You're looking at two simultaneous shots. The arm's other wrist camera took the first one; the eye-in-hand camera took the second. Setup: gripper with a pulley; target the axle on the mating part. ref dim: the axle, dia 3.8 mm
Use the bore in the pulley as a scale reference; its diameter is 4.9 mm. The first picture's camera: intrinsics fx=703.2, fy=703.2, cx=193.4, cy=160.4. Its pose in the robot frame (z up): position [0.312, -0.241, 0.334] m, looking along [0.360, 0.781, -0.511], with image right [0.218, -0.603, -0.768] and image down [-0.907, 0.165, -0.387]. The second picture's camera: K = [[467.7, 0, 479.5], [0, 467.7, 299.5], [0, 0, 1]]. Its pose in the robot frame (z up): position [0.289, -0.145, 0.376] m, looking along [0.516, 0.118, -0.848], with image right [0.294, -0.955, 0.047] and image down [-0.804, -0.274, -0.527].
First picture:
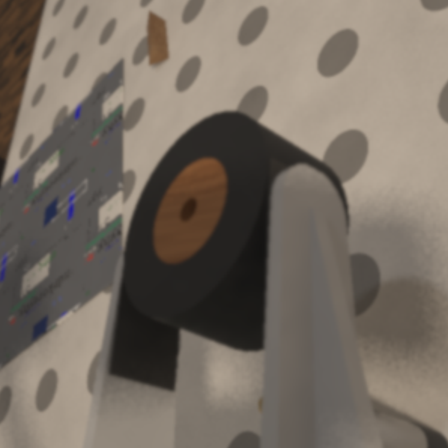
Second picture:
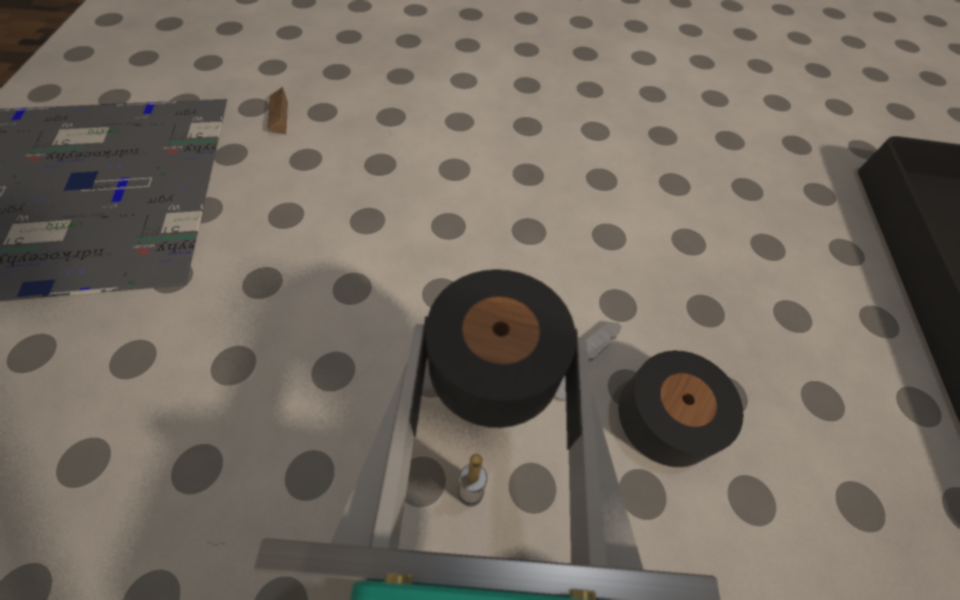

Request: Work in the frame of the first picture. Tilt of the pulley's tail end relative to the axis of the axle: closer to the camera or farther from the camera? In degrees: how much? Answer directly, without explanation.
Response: 1 deg farther
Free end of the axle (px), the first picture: (262, 403)
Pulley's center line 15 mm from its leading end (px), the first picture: (214, 222)
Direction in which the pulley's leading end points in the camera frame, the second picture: [-0.05, 0.56, 0.83]
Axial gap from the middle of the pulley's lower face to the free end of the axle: 2 mm
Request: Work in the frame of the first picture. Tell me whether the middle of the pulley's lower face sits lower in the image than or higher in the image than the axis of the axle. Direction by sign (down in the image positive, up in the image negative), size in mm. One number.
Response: -27
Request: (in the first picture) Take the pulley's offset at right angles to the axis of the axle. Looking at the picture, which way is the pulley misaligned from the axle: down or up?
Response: Up
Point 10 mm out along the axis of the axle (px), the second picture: (477, 450)
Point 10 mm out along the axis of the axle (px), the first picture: (221, 391)
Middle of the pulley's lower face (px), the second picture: (495, 364)
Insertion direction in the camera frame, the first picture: [0.77, 0.39, 0.51]
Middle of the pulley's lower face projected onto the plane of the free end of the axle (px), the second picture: (494, 366)
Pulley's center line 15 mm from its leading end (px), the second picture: (499, 340)
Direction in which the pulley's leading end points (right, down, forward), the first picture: [0.76, 0.42, 0.49]
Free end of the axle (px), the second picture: (476, 459)
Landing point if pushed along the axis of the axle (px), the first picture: (278, 254)
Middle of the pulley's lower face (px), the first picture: (271, 250)
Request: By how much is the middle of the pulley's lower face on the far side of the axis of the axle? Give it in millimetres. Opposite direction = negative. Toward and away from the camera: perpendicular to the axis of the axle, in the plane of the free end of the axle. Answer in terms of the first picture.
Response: 9
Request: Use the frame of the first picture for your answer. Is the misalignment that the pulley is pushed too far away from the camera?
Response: Yes
